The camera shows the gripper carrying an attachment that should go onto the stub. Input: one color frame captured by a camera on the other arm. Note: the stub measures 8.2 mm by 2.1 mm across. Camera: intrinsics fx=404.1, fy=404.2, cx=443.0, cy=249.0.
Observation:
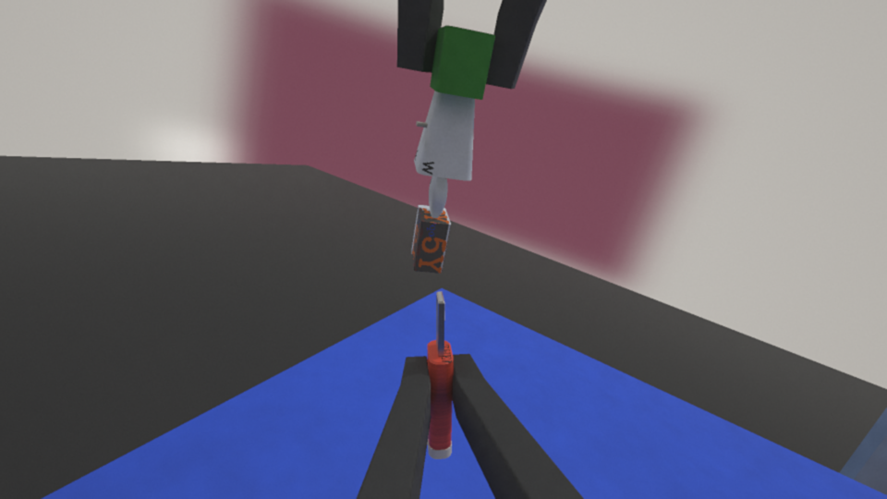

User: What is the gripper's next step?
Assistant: Tilt the attachment's tail end 9° left and 5° to the far side, pivoting on its leading end. Shift the attachment 5.1 mm right and 11.6 mm to the near side. Then push it straight on.

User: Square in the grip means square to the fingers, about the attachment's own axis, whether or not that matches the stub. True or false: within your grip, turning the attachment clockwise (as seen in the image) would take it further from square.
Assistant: False

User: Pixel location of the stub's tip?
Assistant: [440, 296]

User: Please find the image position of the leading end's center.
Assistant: [425, 261]

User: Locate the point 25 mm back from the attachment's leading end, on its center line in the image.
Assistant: [437, 194]

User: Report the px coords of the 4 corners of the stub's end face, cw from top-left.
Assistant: [436, 291], [441, 291], [444, 301], [439, 301]

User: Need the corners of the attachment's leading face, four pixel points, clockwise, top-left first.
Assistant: [411, 250], [437, 253], [442, 273], [413, 271]

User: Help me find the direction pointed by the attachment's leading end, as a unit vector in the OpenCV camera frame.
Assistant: [-0.17, 0.90, 0.41]

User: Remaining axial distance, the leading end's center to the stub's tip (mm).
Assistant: 7.8 mm

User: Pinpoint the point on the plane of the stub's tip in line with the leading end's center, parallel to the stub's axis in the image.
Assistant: [426, 281]

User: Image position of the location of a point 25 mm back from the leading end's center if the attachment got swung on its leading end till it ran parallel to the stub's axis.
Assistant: [425, 192]
